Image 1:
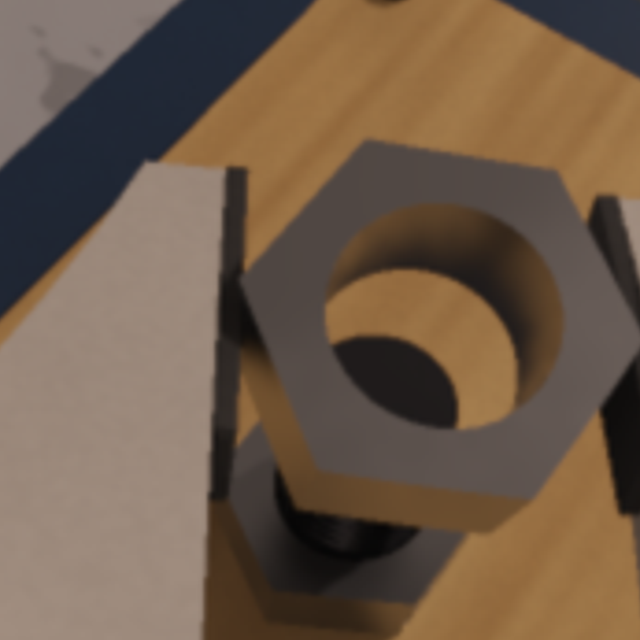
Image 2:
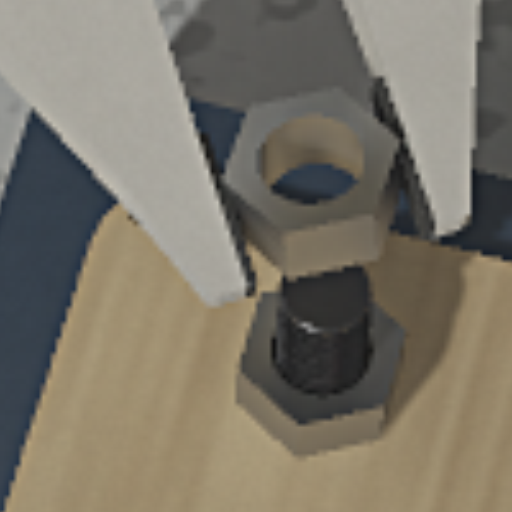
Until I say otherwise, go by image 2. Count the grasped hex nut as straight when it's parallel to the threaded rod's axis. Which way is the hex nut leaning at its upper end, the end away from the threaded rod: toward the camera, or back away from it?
Back away from it
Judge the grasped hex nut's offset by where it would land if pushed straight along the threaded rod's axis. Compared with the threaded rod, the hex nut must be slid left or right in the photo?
Right
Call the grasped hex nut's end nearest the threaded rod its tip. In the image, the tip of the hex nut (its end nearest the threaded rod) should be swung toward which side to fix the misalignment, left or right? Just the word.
left
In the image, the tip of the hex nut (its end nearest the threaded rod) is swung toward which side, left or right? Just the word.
right
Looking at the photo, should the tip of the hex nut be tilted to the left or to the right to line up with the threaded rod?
To the left.
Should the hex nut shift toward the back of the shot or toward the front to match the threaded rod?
Toward the front
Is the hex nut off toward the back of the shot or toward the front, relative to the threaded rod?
Toward the back
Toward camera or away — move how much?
4 mm toward the camera.
